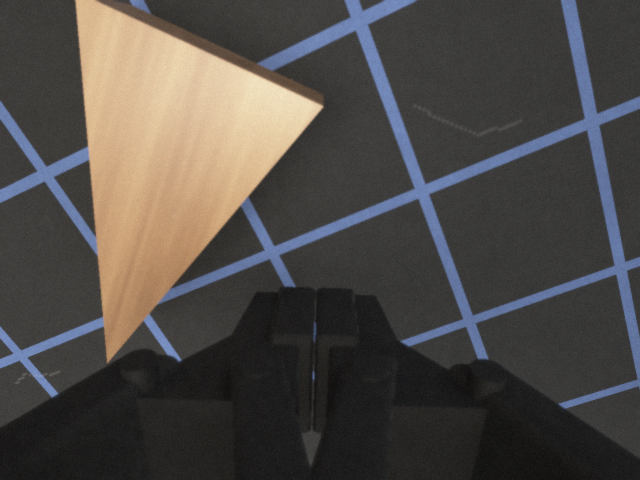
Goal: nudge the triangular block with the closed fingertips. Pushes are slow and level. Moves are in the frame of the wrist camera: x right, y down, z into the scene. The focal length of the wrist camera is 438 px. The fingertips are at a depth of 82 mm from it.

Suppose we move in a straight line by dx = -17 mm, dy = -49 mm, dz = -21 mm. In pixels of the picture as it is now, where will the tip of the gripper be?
[195, 18]

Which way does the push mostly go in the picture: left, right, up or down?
up

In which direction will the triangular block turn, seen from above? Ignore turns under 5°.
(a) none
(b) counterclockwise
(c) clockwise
b

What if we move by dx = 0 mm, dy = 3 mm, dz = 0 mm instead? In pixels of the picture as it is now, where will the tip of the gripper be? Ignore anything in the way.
[314, 349]
